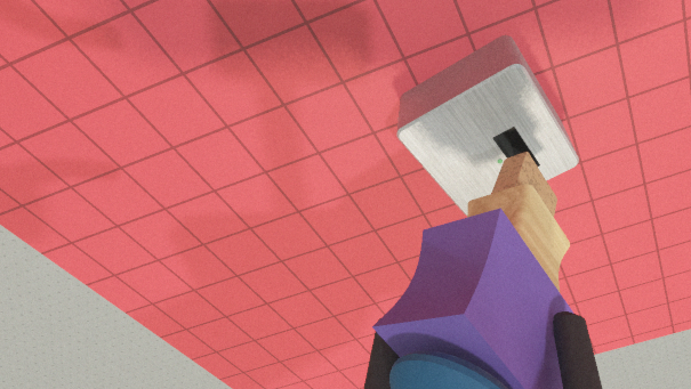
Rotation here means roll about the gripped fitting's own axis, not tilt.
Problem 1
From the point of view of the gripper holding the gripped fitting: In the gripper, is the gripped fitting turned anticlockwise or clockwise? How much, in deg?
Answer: anticlockwise, 32 deg
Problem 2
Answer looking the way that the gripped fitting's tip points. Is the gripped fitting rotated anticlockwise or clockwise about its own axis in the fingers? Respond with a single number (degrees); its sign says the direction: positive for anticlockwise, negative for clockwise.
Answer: 32
